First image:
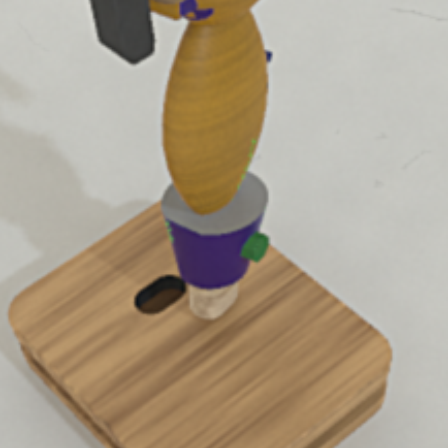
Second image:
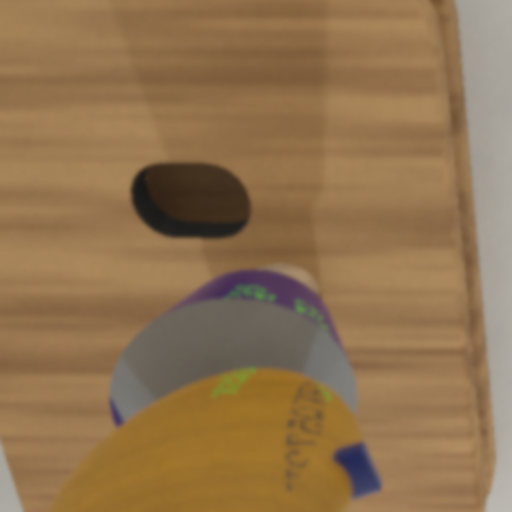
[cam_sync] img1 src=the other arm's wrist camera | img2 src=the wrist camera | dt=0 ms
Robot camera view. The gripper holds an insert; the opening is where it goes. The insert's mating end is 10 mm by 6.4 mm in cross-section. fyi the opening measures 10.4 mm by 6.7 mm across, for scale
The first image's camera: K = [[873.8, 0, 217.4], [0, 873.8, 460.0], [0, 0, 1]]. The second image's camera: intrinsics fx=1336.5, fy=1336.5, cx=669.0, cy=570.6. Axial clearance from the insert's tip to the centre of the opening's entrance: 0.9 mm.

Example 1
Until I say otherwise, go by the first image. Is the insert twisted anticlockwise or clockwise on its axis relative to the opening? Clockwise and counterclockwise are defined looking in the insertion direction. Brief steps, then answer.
Across its tip, its midline runs from [200, 296] to [227, 309]
Matched to the opening, that would run from [203, 294] to [224, 311]
So it's rolled about 15° anticlockwise
So: Anticlockwise
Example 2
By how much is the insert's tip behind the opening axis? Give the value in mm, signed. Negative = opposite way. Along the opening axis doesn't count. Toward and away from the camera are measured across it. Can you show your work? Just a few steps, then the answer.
The first image: tip at [213, 302], opening at [160, 294]
The second image: tip at [266, 300], opening at [191, 201]
Let g be the gap along the axis, d the offset away from the first image's camera, and s the offset to the right in the first image
s ≈ 9.1 mm
In the first image it looks -3.1 mm out along the axis: 0.66 g + 0.75 d - 0.03 s = -3.1
In the second image it looks 2.3 mm out along the axis: 0.47 g - 0.86 d - 0.21 s = 2.3
Solving: g = 0.8 mm, d = -4.5 mm
So: -4.5
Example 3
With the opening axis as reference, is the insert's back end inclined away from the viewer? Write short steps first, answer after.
If it were straight, the insert would be seen about 40° from end-on
It's seen about 48° from end-on
Its back end leans 48 - 40 = 8° away from the viewer, so its tip points toward the viewer
So: Yes
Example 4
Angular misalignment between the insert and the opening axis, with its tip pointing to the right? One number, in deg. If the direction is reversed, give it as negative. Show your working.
Tip at [213, 302]
50 mm back along its center line: [217, 13]
If it were straight, that would be at [185, 45]
The difference has a component of 39.0 px to the right
At about 7.79 px/mm, that's 39.0 / 7.79 = 5.0 mm
Its back end leans asin(5.0 / 50) = 6° that way, so its tip points to the left
So: -6
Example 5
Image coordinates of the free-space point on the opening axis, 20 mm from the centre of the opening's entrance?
[144, 211]
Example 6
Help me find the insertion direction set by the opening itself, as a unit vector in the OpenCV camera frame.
[0.07, 0.49, 0.87]
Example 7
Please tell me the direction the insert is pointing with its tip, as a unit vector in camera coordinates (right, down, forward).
[-0.01, 0.61, 0.79]
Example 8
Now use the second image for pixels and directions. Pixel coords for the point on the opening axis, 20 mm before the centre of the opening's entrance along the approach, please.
[108, 296]
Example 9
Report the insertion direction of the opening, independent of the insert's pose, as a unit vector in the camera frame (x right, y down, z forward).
[0.01, -0.58, 0.82]
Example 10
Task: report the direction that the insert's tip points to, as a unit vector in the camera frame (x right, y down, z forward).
[-0.14, -0.53, 0.84]
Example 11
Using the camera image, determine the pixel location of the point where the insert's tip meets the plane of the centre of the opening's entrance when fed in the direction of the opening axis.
[269, 296]
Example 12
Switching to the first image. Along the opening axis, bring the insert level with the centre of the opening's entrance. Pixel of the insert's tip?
[214, 305]
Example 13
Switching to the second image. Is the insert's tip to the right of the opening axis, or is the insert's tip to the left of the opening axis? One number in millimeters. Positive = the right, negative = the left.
5.3
